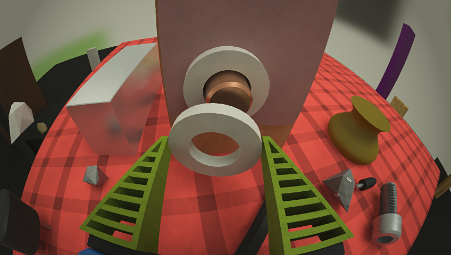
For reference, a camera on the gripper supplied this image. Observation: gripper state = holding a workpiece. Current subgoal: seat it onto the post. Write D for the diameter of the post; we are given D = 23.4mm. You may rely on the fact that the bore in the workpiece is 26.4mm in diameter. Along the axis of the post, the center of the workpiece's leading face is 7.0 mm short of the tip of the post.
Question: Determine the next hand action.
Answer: Tilt the workpiece's rear end 9.1° to the right and 4.5° away from the viewer, pivoting on its leading end. Move the workpiece 9.4 mm to the right and 17.5 mm toward the viewer. Then slide it straight on.
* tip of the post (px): [229, 104]
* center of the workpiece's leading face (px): [215, 140]
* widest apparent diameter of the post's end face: 41 px
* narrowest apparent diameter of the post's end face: 32 px
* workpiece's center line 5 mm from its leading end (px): [214, 147]
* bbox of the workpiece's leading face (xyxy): [172, 103, 260, 166]
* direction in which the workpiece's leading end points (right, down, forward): [0.07, -0.66, 0.75]
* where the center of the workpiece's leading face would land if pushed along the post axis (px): [215, 131]
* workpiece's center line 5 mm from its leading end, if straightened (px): [216, 148]
